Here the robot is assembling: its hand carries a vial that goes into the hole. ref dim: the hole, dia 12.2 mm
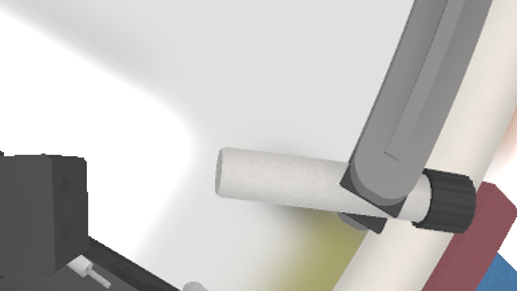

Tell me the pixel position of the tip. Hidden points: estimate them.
[218, 171]
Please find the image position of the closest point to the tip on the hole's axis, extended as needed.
[219, 206]
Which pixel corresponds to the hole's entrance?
[65, 208]
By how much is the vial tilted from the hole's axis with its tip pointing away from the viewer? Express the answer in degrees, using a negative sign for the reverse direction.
-6
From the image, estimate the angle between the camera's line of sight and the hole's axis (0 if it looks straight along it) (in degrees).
76 degrees
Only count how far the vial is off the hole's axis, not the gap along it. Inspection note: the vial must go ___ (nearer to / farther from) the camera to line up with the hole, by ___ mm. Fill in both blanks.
Nearer to, 1.9 mm
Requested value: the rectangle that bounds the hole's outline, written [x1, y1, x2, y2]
[58, 177, 72, 239]
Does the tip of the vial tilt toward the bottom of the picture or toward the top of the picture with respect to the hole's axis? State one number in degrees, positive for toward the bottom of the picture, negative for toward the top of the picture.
-7
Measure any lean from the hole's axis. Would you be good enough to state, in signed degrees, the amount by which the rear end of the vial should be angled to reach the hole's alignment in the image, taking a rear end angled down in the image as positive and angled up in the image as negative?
-7°
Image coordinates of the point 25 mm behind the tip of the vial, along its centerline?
[340, 186]
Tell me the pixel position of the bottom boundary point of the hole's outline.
[66, 239]
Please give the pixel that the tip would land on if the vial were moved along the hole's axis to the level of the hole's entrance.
[67, 175]
